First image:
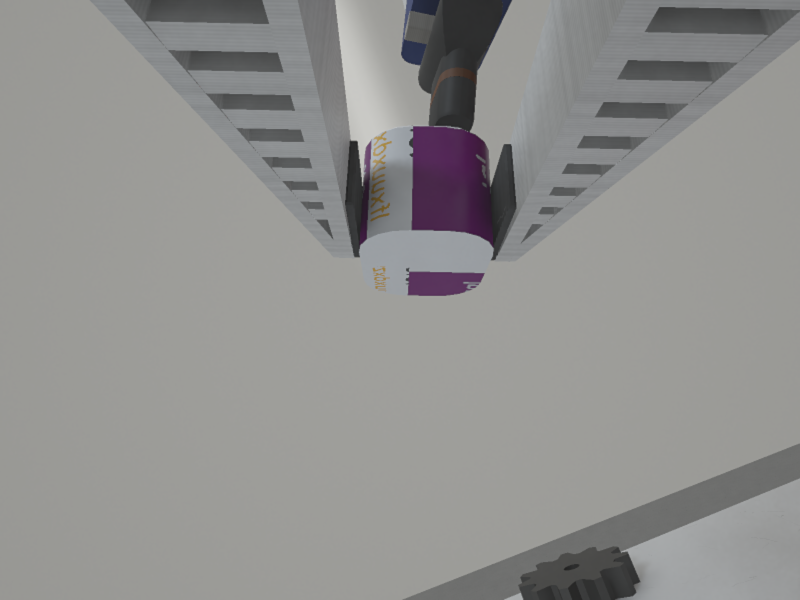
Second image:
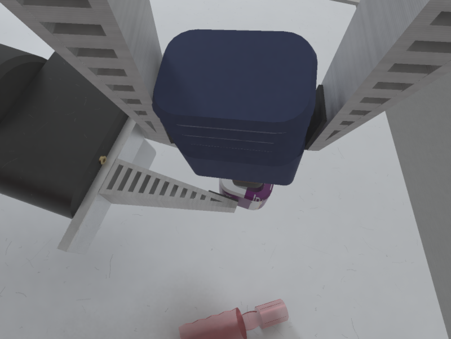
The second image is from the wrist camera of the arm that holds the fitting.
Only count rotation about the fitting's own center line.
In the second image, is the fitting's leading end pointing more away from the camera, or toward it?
Away
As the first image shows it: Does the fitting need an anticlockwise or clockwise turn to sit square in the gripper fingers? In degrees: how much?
6.5 degrees clockwise
